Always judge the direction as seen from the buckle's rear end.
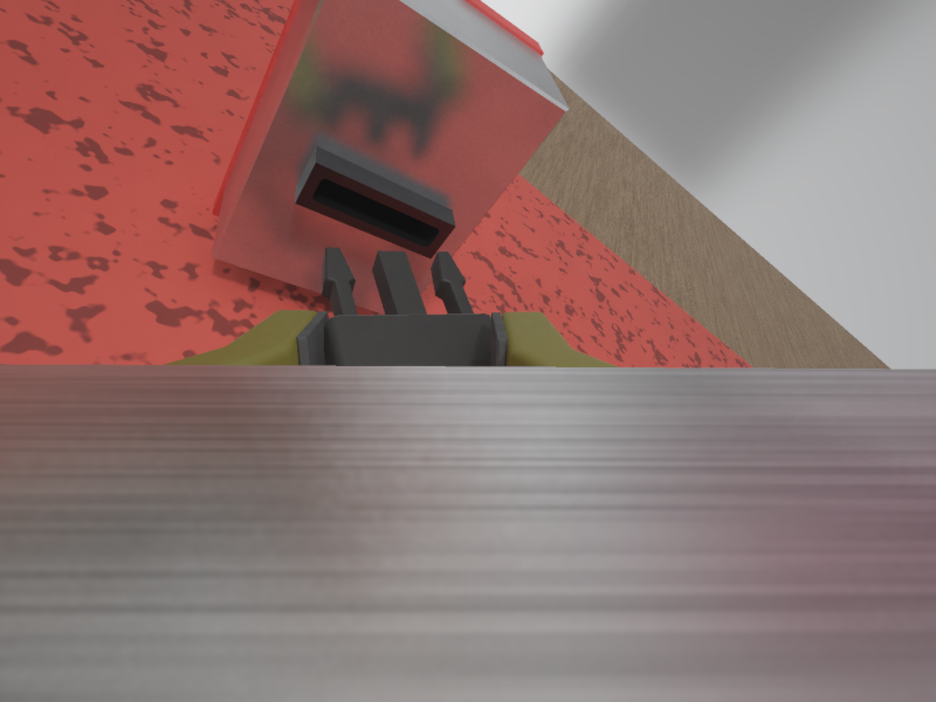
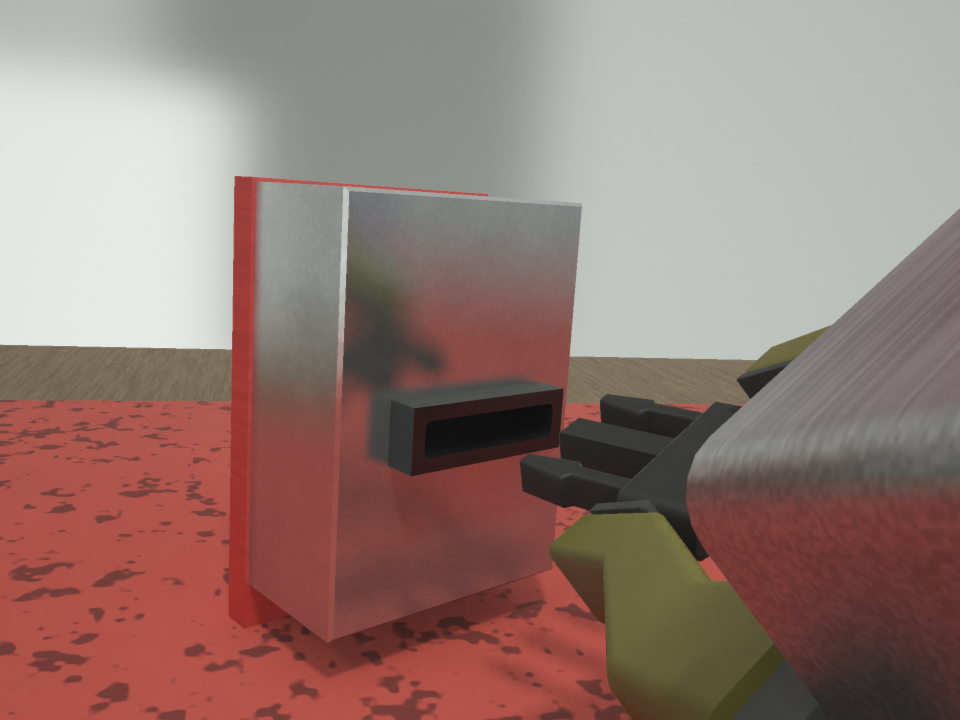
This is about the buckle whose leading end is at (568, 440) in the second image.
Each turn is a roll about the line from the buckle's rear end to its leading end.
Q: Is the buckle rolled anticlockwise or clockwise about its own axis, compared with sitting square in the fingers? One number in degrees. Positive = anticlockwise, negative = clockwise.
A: -20
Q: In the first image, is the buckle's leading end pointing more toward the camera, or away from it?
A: Away
